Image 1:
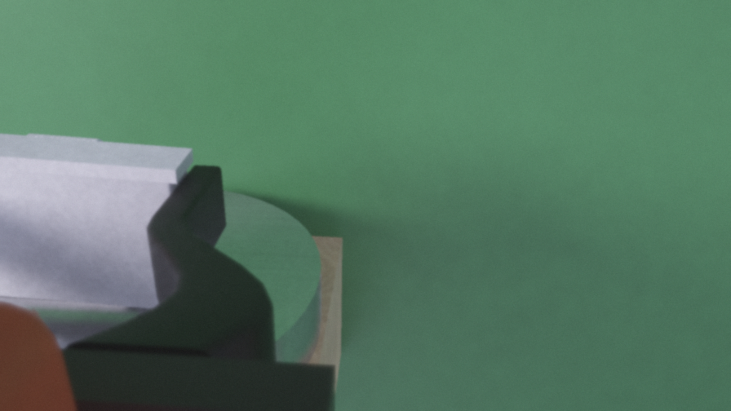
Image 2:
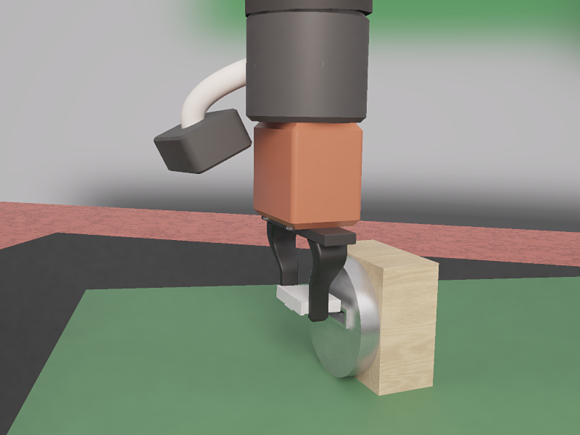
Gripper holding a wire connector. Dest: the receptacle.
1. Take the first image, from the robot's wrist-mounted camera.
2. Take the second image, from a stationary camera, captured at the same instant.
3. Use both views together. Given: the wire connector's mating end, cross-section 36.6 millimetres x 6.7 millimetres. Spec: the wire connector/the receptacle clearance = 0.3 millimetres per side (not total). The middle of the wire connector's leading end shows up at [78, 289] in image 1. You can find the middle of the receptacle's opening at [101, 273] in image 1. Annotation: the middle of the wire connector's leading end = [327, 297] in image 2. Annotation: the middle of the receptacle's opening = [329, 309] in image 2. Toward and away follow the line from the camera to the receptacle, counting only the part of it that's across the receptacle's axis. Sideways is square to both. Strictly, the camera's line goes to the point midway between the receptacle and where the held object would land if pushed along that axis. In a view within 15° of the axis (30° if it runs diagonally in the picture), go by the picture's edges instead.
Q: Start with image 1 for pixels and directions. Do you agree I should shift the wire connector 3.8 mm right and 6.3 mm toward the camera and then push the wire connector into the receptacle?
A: Not yet. That move goes the wrong way. Swing the wire connector's rear end 3 deg away from the camera, pivoting on its leading end. Move the wire connector 3.8 mm right and 6.3 mm away from the camera. Then push it straight in.

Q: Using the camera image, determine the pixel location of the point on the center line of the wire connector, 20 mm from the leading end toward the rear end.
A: [53, 175]

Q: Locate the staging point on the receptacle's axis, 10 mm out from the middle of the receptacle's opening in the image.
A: [91, 222]

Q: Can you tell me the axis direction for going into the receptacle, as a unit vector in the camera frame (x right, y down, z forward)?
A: [-0.03, 0.90, 0.44]

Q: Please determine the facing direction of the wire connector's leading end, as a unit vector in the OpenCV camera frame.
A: [-0.06, 0.88, 0.48]

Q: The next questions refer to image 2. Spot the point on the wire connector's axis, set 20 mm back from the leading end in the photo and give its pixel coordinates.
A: [295, 299]

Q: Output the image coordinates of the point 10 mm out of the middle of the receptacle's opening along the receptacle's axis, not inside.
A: [314, 311]

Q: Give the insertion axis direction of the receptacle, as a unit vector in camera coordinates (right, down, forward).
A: [0.92, -0.05, 0.39]

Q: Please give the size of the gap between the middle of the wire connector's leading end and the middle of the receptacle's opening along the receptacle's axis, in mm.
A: 1.9 mm

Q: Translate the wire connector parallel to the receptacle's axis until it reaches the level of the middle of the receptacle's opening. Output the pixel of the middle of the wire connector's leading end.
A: [330, 297]

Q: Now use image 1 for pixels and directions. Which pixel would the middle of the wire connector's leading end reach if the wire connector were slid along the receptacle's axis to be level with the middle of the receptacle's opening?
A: [80, 299]
